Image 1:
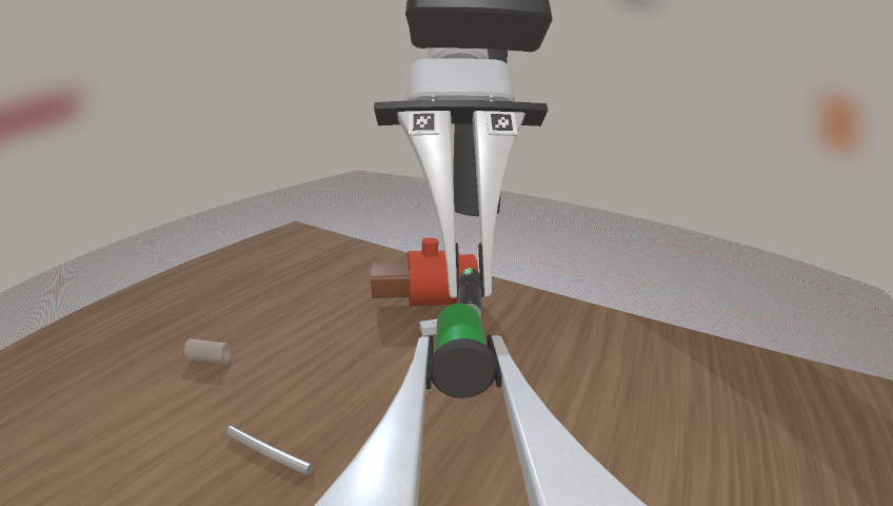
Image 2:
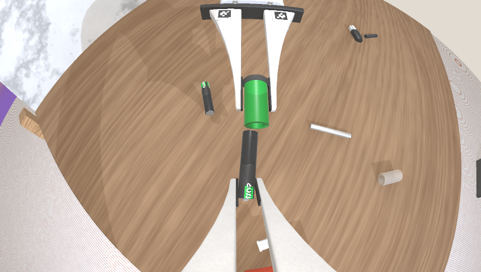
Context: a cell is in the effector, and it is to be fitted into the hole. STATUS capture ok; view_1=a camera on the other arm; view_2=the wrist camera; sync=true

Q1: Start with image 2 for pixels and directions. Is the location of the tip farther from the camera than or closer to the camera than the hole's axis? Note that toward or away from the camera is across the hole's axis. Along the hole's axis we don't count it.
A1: closer

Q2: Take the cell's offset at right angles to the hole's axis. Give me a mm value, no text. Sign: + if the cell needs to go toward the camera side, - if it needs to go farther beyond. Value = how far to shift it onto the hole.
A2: -2.1

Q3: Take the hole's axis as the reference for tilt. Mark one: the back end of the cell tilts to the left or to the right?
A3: left

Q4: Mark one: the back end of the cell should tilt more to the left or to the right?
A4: right

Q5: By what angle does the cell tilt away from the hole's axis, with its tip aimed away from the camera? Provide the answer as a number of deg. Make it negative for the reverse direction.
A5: 3

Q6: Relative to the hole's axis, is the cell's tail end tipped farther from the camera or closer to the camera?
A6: closer

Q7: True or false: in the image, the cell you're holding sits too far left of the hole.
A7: True

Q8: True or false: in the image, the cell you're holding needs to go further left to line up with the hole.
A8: False
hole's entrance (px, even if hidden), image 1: (458, 323)
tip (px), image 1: (469, 314)
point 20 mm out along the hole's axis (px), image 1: (457, 305)
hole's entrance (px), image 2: (256, 125)
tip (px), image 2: (250, 132)
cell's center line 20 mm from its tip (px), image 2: (248, 161)
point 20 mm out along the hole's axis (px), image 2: (257, 154)
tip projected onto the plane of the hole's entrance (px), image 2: (250, 124)
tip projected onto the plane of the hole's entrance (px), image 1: (470, 319)

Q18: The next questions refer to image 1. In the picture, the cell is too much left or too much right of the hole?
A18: Too much right

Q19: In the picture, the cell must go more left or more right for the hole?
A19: More left
